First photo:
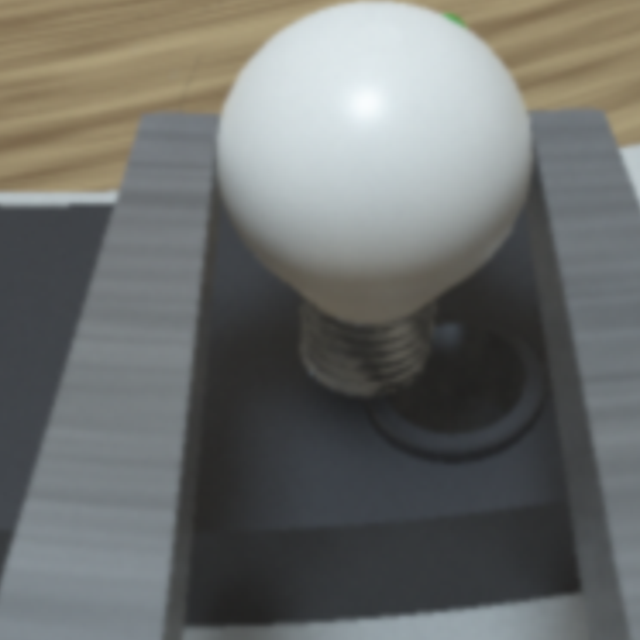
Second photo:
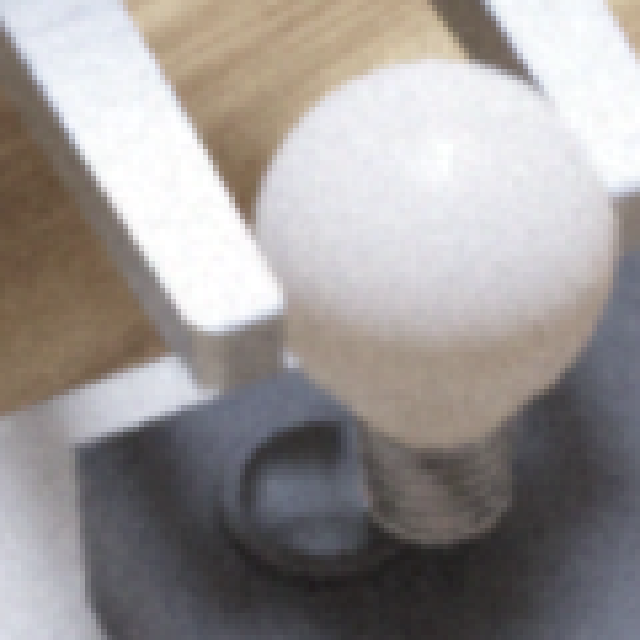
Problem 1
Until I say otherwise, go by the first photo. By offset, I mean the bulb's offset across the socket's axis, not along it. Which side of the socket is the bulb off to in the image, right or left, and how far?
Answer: Left, 9.2 mm
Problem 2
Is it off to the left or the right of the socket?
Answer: left
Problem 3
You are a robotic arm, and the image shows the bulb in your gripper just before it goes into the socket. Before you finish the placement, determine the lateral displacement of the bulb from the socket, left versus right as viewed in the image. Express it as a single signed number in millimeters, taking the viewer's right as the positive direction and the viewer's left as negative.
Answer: -9.2 mm
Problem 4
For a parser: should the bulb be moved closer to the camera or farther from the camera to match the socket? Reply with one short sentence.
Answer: It should be moved closer to the camera.
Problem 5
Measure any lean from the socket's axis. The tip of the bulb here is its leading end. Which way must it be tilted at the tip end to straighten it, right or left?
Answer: right
